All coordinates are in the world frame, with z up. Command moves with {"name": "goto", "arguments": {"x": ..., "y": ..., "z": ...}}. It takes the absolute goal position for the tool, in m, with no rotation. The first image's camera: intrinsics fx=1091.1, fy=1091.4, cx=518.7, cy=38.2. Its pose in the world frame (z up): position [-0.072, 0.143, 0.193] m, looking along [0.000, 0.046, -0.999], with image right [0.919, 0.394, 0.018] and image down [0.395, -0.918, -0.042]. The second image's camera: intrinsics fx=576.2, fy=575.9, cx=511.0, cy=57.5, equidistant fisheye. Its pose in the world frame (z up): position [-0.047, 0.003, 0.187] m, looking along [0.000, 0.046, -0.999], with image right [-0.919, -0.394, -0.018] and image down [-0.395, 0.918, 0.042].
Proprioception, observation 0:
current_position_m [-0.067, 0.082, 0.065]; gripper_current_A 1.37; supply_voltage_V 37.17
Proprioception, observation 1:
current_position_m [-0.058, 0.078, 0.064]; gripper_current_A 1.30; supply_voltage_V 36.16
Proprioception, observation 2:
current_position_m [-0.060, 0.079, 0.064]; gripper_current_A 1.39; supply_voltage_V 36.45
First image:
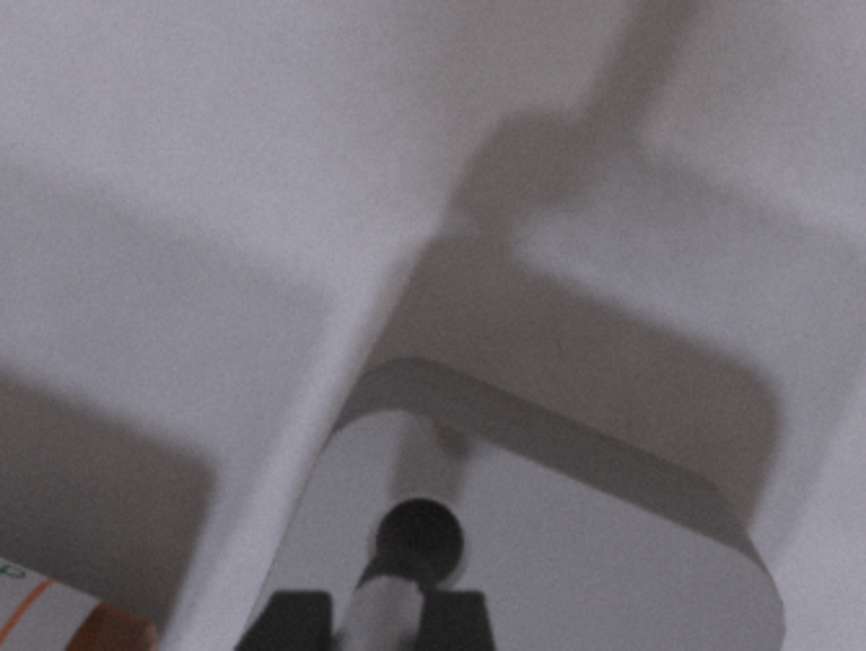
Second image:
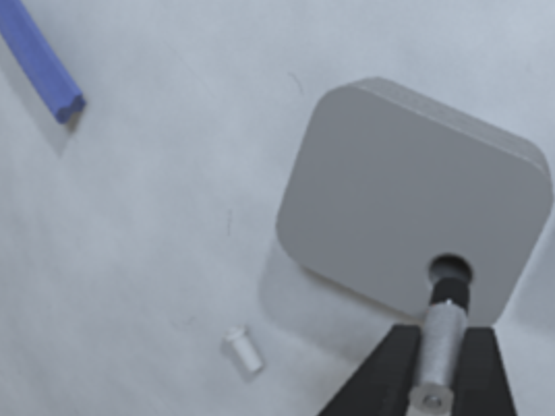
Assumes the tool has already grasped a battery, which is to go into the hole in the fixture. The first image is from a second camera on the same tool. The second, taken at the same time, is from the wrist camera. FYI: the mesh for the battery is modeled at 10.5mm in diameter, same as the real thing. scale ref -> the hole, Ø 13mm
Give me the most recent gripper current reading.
1.39 A
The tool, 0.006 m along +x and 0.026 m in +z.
{"name": "goto", "arguments": {"x": -0.054, "y": 0.079, "z": 0.090}}
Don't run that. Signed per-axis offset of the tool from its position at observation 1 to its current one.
[-0.002, 0.001, 0.000]
